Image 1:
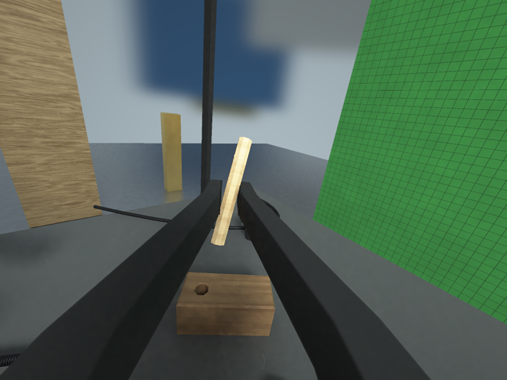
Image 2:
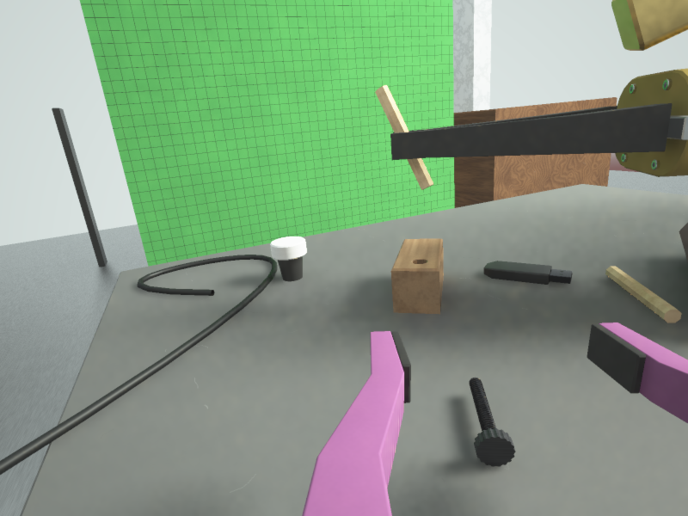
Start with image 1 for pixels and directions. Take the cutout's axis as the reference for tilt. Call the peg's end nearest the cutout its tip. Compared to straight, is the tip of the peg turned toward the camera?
Yes

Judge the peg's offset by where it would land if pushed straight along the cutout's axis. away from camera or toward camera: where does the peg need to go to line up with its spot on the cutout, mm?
away from camera, 6.4 mm

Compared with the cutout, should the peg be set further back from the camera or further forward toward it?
Further back

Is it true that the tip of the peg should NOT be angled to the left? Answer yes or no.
yes

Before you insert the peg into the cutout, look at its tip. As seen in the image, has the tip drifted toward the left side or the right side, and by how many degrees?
The left side, 13 degrees

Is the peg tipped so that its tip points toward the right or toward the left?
Its tip points toward the left.

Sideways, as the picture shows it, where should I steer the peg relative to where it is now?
Further left

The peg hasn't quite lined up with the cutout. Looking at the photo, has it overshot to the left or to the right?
It has overshot to the right.
